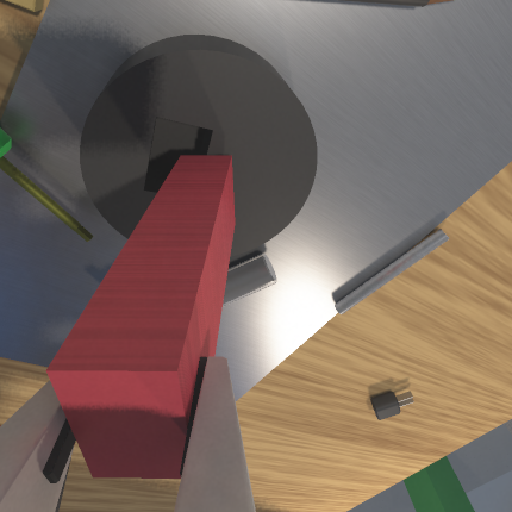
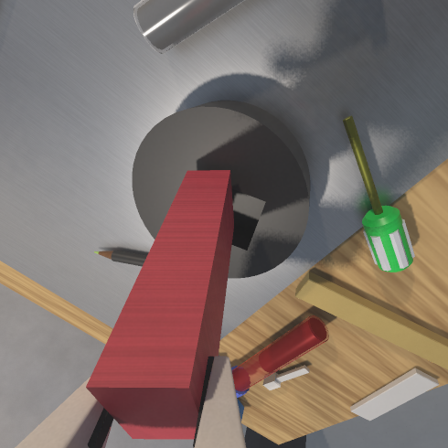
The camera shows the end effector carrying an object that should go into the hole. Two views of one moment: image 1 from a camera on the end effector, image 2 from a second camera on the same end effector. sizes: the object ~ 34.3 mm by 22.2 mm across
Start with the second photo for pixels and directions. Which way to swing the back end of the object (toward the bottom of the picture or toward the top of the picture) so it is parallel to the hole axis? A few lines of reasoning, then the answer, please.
Leading end at (212, 199)
50 mm back along its center line: (196, 260)
If it were straight, that would be at (173, 247)
The difference has a component of 12.5 px toward the bottom of the picture
At about 2.03 px/mm, that's 12.5 / 2.03 = 6.2 mm
Its back end leans asin(6.2 / 50) = 7° that way, so its leading end points toward the top of the picture
So: Up

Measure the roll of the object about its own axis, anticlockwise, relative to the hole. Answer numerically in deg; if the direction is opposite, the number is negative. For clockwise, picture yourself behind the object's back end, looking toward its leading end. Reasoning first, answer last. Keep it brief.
Across its leading end, its midline runs from (192, 199) to (232, 199)
Matched to the hole, that would run from (192, 193) to (231, 204)
So it's rolled about 18° anticlockwise
So: 18

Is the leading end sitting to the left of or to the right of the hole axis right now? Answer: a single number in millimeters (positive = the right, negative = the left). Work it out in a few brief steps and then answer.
Leading end at (212, 199), hole at (237, 220)
Gap along the axis ≈ 4.2 mm
Pushed straight in, it lands at (214, 196)
Its miss has a component of 21.1 px to the left
Scale that way ≈ 1.67 px/mm
Offset = 21.1 / 1.67 = 12.6 mm
So: -12.6

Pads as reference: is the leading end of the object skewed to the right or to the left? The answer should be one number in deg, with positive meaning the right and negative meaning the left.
0

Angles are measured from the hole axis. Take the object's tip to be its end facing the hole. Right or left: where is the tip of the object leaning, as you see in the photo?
left

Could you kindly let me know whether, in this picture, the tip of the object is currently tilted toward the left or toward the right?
The tip is tilted toward the left.

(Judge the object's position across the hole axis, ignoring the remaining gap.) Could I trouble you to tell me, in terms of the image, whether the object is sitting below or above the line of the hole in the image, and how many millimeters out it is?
Above, 14.1 mm

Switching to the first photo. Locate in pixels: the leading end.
(209, 191)

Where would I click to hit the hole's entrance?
(177, 161)

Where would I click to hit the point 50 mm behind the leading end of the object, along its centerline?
(188, 254)

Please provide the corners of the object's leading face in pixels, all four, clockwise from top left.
(180, 155), (231, 155), (235, 223), (188, 223)

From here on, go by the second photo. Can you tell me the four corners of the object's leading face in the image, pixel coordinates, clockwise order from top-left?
(187, 170), (230, 170), (234, 224), (197, 224)

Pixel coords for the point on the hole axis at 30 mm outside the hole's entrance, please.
(222, 247)

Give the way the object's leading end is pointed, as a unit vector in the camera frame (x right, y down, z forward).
[0.01, -0.64, 0.77]

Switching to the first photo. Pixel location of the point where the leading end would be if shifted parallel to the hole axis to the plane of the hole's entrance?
(208, 186)

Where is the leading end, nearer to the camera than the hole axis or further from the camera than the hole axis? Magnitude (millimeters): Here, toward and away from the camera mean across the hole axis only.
Further, 12.9 mm
